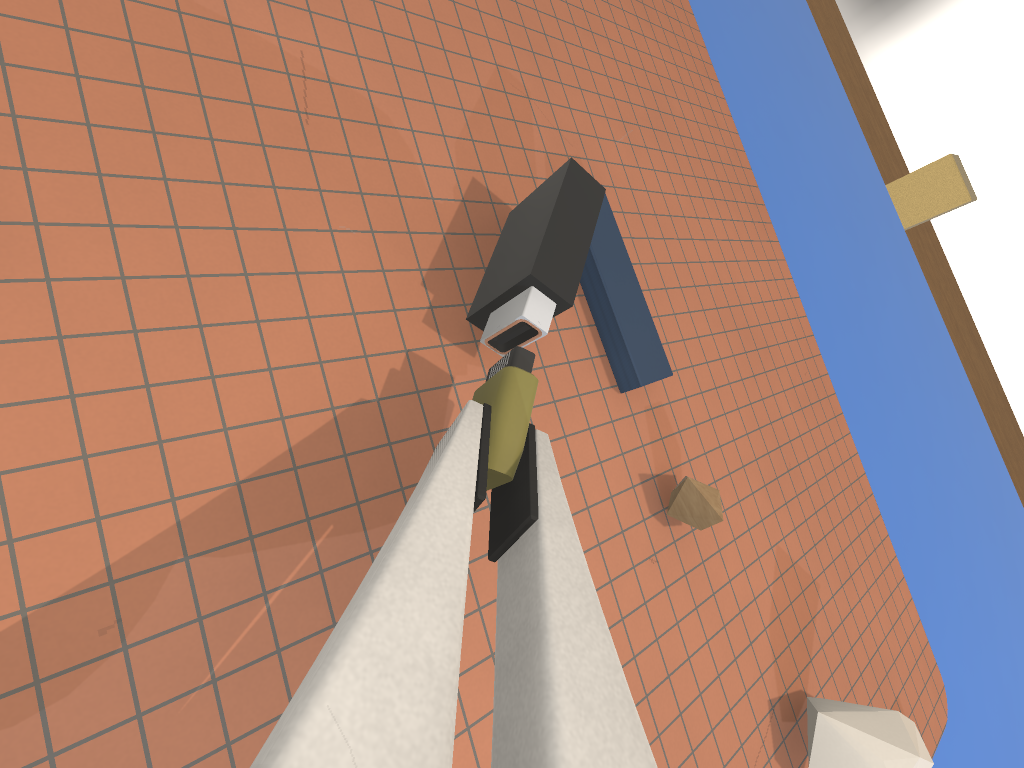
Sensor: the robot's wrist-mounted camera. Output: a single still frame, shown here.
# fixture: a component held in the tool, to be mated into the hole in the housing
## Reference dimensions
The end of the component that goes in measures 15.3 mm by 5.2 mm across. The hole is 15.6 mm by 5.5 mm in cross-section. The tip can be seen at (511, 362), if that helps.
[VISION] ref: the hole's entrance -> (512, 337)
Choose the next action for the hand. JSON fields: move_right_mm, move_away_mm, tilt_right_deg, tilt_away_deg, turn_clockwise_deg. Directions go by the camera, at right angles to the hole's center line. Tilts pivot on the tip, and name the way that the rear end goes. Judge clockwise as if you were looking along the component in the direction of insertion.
{"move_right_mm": -1.6, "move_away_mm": 3.2, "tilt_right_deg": -4, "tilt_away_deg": -2, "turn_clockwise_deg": 9}
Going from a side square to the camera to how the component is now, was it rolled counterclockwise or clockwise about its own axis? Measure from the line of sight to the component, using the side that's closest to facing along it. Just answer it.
clockwise
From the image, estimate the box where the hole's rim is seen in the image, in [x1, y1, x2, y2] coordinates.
[485, 320, 540, 353]
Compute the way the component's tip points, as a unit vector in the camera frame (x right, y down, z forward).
[0.21, -0.86, 0.46]
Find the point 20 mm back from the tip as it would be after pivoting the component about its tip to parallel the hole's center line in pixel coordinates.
(485, 439)
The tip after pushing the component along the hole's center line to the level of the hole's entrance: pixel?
(521, 332)
